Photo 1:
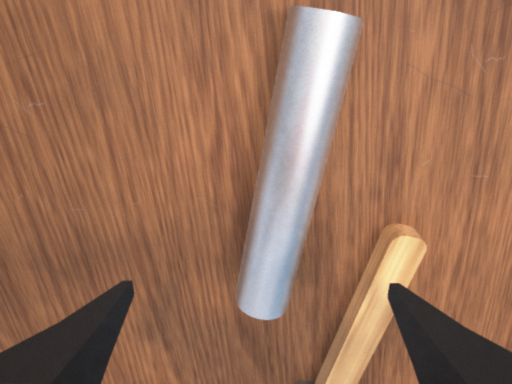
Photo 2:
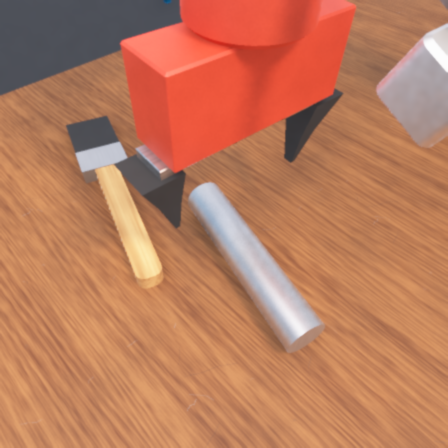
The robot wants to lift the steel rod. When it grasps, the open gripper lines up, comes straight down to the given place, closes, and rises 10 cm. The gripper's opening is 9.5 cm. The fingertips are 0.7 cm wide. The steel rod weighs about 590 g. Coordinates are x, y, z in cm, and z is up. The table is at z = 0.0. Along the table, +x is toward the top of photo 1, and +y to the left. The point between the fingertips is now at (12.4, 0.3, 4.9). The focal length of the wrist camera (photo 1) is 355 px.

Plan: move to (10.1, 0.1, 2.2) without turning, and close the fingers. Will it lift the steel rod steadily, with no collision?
No.
